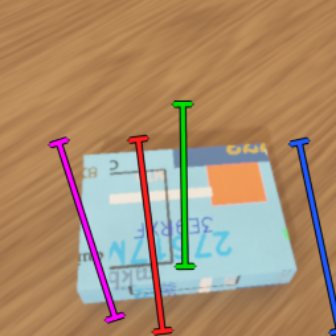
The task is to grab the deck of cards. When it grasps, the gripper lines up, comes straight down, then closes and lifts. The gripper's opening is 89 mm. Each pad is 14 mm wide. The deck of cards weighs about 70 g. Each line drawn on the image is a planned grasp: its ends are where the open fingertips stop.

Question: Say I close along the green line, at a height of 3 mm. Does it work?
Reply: No
